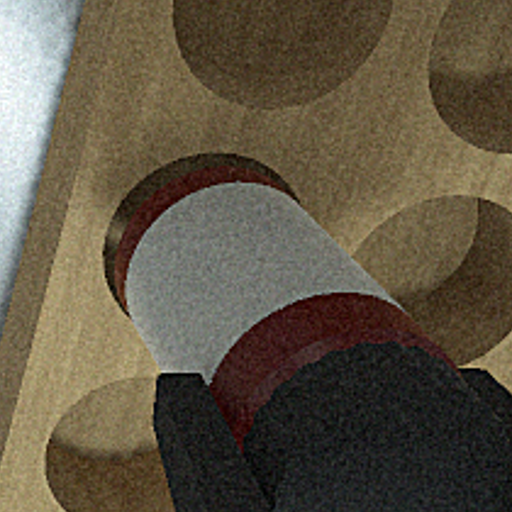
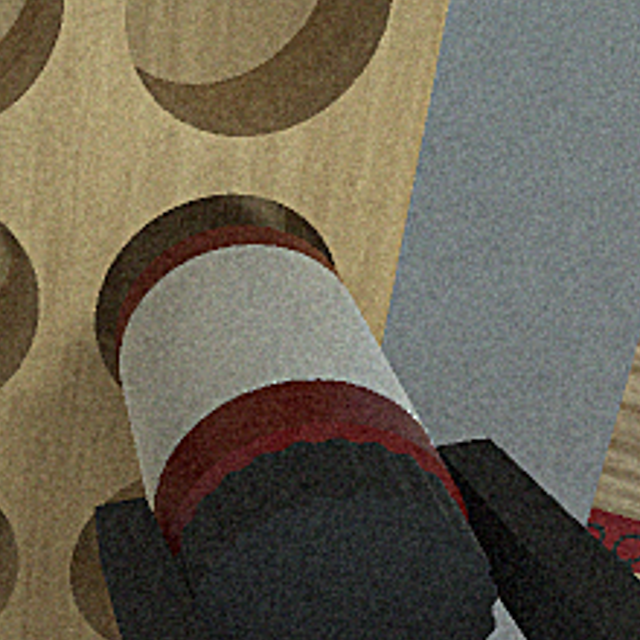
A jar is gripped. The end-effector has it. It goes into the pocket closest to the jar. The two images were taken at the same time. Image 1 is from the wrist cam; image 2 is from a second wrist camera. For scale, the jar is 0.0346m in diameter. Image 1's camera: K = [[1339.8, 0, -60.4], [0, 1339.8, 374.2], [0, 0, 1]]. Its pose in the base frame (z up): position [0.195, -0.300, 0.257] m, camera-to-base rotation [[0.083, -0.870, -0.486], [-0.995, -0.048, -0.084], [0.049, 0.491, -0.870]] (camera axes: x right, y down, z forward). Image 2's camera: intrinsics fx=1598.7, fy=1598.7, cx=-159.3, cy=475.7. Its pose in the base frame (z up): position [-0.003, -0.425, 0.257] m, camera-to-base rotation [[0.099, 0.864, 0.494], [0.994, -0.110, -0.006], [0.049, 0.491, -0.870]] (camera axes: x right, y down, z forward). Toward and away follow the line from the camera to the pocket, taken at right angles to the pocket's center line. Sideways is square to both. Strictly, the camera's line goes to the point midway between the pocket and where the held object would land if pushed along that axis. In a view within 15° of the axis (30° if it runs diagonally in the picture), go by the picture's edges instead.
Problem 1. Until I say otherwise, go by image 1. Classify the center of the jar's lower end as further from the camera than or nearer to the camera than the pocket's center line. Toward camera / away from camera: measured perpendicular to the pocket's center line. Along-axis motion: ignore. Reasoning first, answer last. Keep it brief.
Image 1: leading end at (205, 253), pocket at (204, 249)
Image 2: leading end at (230, 329), pocket at (216, 311)
Let g be the gap along the axis, d the offset away from image 1's camera, and s the offset to the right in image 1
s ≈ -0.1 mm
In image 1 it looks 0.8 mm out along the axis: 0.47 g + 0.88 d = 0.8
In image 2 it looks 3.4 mm out along the axis: 0.47 g - 0.88 d + 0.09 s = 3.4
Solving: g = 4.5 mm, d = -1.5 mm
Answer: Nearer

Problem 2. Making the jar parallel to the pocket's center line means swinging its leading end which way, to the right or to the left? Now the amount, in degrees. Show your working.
Leading end at (205, 253)
50 mm back along its center line: (315, 395)
If it were straight, that would be at (282, 395)
The difference has a component of 29.3 px to the right
At about 7.03 px/mm, that's 29.3 / 7.03 = 4.2 mm
Its back end leans asin(4.2 / 50) = 5° that way, so its leading end points to the left
Answer: 5° right

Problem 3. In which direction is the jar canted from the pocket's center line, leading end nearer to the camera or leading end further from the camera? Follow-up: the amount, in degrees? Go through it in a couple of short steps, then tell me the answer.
If it were straight, the jar would be seen about 28° from end-on
It's seen about 32° from end-on
Its back end leans 32 - 28 = 4° further from the camera, so its leading end points nearer to the camera
Answer: 4° nearer
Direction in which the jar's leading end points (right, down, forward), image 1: [-0.15, -0.49, 0.86]
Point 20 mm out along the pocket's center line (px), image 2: (252, 368)
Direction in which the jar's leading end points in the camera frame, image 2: [0.05, -0.50, 0.86]
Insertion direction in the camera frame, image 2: [-0.05, -0.49, 0.87]
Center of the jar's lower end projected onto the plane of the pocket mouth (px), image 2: (222, 317)
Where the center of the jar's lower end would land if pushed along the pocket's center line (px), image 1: (200, 243)

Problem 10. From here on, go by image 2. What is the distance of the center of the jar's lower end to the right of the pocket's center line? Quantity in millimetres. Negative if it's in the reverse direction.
1.1

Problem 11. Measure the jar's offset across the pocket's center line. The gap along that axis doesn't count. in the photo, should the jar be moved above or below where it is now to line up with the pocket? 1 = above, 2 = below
1

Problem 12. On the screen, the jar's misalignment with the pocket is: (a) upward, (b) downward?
(b) downward
